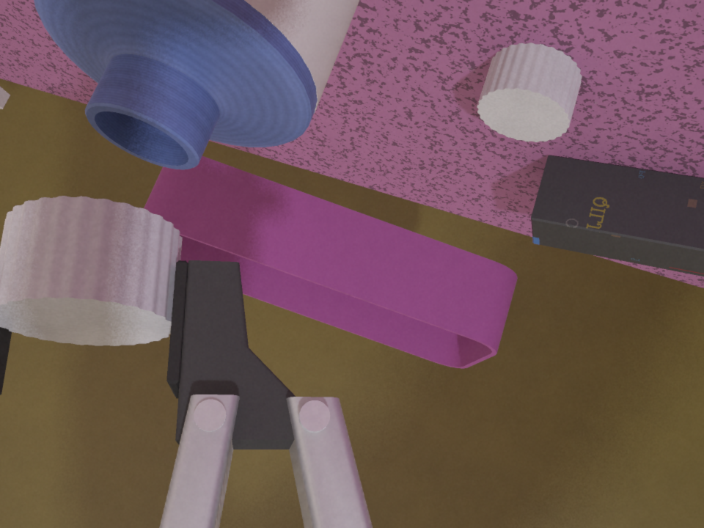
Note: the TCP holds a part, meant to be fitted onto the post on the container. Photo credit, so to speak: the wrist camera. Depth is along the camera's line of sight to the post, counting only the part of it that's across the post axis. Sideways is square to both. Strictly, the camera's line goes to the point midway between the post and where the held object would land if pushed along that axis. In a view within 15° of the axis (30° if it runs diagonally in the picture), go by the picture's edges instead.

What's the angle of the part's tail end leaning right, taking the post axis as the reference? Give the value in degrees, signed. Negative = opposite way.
16
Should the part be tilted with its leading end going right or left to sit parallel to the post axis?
Right
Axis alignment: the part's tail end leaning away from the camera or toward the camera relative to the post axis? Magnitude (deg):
Toward, 12°
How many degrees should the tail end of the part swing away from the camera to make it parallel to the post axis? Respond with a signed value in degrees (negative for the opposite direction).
12
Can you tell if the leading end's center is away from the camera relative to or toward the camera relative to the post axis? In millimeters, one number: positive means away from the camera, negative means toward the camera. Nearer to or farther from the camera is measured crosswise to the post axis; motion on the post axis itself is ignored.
0
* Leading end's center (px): (97, 233)
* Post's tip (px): (142, 139)
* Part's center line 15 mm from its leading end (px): (85, 320)
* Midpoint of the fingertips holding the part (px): (95, 271)
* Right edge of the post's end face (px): (194, 165)
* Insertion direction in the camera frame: [0.32, -0.90, 0.29]
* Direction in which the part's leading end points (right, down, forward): [-0.02, -0.93, 0.36]
